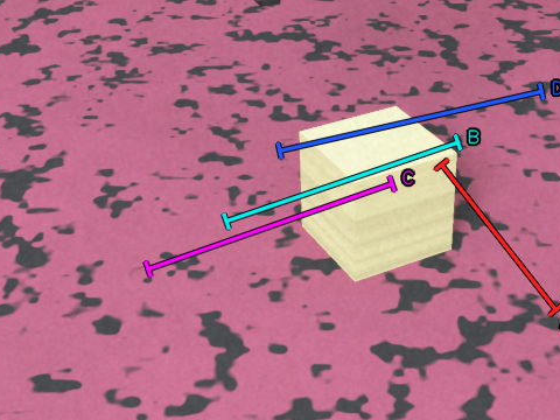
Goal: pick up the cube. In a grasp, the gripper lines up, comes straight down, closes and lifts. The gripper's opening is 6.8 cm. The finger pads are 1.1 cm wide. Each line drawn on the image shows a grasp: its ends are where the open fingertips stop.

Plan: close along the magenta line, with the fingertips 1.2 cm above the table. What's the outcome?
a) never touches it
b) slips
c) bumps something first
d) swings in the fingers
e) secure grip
c
